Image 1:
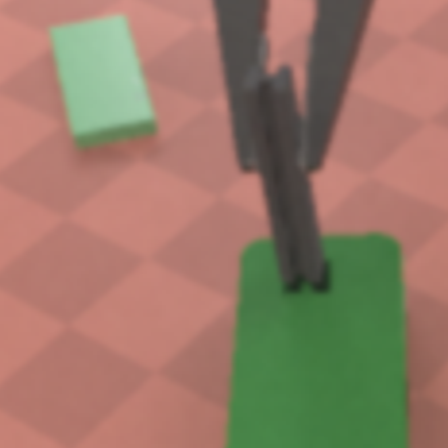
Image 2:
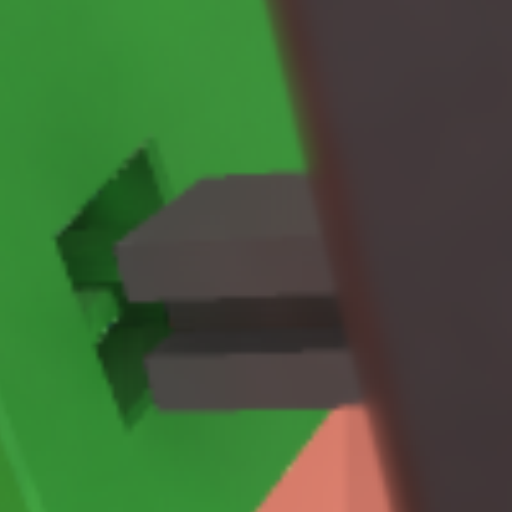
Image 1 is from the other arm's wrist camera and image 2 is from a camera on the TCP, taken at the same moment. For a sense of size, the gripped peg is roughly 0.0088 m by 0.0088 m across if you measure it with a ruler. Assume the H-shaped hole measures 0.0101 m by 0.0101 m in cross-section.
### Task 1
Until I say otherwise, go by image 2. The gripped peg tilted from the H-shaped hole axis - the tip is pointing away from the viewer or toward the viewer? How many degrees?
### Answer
Away, 1°

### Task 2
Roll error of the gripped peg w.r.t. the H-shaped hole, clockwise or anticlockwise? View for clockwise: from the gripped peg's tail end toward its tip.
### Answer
Clockwise

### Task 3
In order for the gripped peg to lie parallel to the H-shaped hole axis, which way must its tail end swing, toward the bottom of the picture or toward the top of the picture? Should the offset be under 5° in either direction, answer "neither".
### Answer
neither

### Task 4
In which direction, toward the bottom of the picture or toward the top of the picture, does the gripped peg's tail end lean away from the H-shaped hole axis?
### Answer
Down

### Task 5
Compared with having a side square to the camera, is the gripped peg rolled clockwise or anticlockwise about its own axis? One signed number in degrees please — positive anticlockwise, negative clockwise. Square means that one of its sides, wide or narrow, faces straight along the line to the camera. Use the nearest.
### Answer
22

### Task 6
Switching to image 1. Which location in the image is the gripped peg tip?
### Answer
(303, 270)

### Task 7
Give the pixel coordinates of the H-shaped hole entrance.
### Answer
(307, 276)

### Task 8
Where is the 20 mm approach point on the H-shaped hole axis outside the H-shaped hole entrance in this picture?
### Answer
(298, 210)

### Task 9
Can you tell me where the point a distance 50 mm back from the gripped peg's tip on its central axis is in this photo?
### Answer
(269, 86)

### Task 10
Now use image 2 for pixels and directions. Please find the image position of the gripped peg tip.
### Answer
(173, 293)

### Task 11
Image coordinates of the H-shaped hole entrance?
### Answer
(140, 281)

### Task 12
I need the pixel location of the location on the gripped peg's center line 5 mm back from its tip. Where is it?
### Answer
(260, 289)

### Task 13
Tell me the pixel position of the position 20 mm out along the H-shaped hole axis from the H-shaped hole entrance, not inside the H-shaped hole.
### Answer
(500, 242)

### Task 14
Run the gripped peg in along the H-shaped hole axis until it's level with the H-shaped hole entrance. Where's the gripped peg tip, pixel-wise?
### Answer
(143, 296)

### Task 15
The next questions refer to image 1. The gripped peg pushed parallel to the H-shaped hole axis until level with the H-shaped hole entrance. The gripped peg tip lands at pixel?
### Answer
(303, 275)
